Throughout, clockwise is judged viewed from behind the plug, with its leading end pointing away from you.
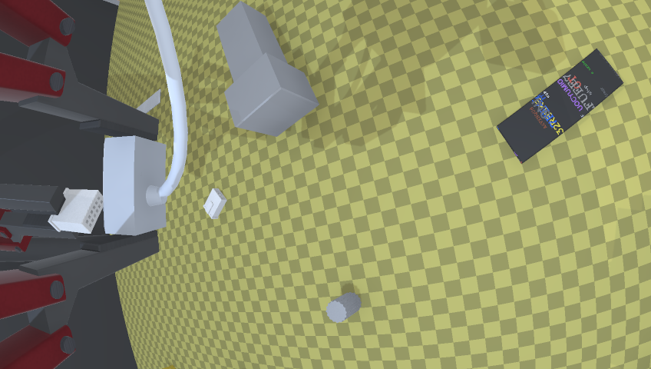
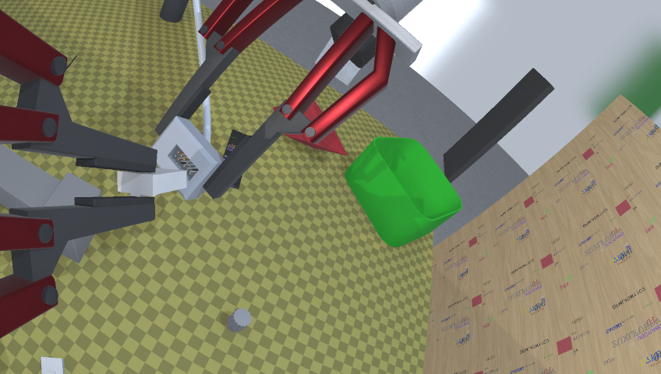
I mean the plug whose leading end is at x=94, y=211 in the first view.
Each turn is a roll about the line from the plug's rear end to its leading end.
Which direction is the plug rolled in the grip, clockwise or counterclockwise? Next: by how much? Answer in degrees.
clockwise, 3°

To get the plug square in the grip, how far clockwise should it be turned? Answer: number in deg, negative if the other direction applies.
-3
